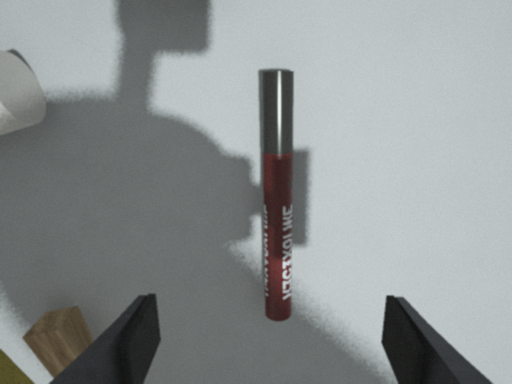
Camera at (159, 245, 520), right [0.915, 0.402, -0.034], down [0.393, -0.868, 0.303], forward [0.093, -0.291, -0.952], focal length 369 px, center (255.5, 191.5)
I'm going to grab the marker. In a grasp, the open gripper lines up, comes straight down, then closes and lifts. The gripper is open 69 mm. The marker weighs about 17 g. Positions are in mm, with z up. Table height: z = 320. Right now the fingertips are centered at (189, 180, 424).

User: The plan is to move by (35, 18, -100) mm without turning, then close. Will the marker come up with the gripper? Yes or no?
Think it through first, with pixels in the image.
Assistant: Open fingertips: (277, 203) and (401, 203)
Their height above the table: 3 mm
Way in: a finger hits the marker at (277, 196).
Answer: No

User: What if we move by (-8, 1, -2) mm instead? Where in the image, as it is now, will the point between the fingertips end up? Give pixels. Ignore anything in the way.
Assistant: (247, 302)

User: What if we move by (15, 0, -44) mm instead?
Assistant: (302, 266)

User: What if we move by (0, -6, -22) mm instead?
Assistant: (262, 292)

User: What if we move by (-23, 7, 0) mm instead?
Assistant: (210, 272)

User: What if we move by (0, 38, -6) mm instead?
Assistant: (323, 204)

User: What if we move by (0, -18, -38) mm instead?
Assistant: (252, 294)

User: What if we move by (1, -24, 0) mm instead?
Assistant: (243, 376)
